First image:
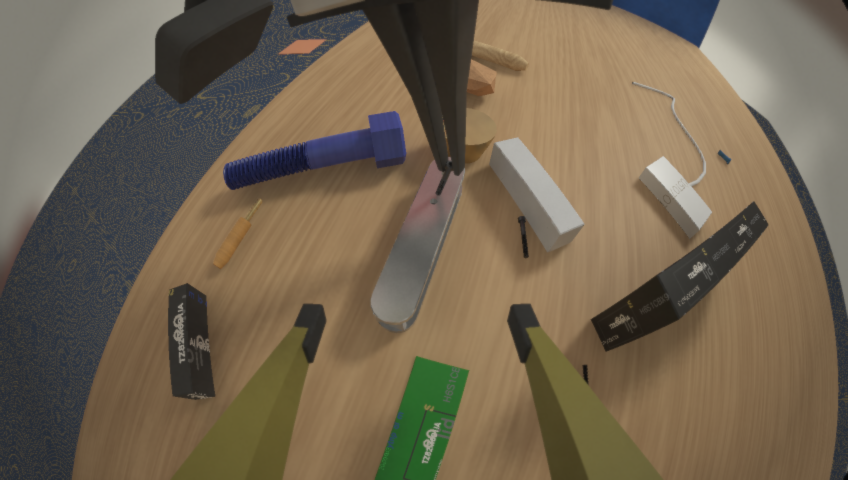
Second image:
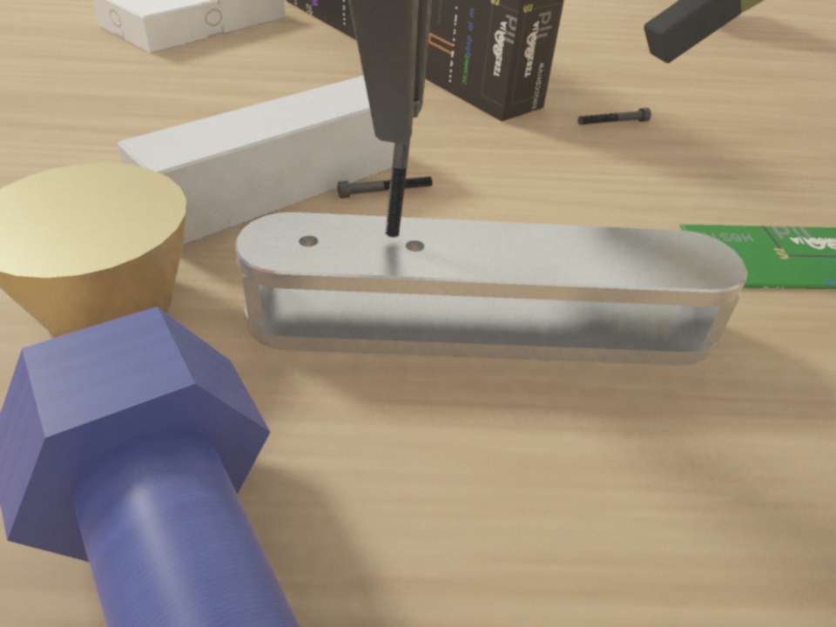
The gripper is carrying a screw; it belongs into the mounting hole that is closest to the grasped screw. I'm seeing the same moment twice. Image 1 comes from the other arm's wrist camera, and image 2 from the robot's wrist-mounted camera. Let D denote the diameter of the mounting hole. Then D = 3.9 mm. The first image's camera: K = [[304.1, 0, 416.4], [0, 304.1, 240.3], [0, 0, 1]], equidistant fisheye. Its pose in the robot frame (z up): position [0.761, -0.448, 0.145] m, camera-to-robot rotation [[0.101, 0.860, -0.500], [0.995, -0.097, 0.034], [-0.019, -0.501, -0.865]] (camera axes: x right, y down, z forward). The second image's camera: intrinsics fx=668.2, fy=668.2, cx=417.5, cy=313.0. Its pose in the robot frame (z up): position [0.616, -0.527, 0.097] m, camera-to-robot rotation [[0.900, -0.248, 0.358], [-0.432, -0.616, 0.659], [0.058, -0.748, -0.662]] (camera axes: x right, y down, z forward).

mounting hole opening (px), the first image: (433, 201)
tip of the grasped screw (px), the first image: (438, 193)
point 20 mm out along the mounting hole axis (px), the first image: (434, 175)
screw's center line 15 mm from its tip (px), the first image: (445, 177)
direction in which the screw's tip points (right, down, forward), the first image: [-0.16, 0.37, 0.91]
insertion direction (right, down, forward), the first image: [0.02, 0.50, 0.87]
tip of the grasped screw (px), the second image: (391, 234)
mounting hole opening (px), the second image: (415, 245)
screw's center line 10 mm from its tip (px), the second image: (397, 185)
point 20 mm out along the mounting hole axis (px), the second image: (421, 153)
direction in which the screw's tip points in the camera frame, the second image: [-0.12, 0.87, 0.48]
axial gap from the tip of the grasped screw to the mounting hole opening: 1.7 mm
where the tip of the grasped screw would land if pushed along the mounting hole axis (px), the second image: (391, 241)
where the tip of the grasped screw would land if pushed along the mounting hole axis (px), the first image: (438, 195)
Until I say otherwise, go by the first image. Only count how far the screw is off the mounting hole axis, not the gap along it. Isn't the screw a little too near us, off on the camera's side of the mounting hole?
No
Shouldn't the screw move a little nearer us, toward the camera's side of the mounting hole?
Yes
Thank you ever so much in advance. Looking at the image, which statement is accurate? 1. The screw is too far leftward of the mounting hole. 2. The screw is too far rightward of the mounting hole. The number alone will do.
2
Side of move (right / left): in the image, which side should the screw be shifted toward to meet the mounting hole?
Left
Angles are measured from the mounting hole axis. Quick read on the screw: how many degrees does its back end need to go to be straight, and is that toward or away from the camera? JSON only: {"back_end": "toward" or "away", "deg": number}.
{"back_end": "away", "deg": 7}
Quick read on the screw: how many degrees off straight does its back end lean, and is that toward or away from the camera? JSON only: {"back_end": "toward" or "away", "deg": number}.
{"back_end": "toward", "deg": 7}
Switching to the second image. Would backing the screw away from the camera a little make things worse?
Yes
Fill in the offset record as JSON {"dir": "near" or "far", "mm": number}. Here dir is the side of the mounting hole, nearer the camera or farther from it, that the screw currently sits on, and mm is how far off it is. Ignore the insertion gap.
{"dir": "far", "mm": 0.9}
